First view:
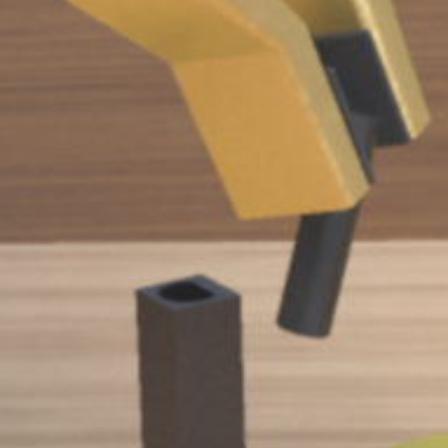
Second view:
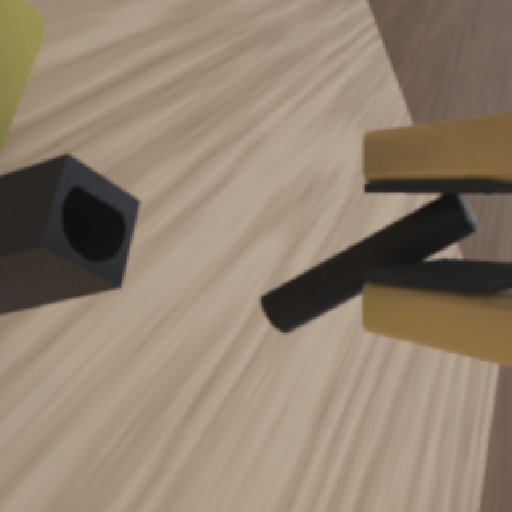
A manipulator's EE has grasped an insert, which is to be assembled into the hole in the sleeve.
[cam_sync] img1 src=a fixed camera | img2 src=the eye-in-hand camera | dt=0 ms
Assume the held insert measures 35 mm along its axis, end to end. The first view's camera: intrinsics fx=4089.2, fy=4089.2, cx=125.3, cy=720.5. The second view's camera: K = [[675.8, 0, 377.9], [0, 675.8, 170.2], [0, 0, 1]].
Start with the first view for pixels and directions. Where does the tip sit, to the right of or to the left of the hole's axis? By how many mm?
17.8 mm right
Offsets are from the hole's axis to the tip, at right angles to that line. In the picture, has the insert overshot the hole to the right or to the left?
It has overshot to the right.
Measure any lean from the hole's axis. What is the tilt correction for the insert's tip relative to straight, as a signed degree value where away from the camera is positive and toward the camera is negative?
+10°
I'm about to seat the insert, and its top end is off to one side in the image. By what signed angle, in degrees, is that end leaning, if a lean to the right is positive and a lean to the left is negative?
15°
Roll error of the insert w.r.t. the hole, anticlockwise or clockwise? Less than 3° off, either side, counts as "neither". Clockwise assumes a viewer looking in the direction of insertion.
Anticlockwise
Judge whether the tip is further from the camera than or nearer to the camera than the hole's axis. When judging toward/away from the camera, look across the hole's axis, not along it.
Nearer
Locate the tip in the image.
(302, 331)
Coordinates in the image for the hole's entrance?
(188, 291)
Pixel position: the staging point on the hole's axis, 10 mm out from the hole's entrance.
(186, 232)
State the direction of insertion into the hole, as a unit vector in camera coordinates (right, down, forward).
[0.04, 0.90, 0.44]
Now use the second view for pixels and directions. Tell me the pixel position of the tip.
(274, 309)
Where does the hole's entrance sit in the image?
(95, 221)
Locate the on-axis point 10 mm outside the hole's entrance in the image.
(159, 203)
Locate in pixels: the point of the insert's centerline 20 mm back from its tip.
(381, 250)
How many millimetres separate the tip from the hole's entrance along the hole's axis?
3.5 mm
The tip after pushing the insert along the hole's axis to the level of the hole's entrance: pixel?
(255, 313)
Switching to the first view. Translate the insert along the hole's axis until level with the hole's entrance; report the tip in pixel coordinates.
(302, 353)
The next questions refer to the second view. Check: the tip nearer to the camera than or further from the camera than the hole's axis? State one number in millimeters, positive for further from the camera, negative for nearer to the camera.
29.8
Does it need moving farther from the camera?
No.
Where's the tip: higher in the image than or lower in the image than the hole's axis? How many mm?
17.2 mm lower
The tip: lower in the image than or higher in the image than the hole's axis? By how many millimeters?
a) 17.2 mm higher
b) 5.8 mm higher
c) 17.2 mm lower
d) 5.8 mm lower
c
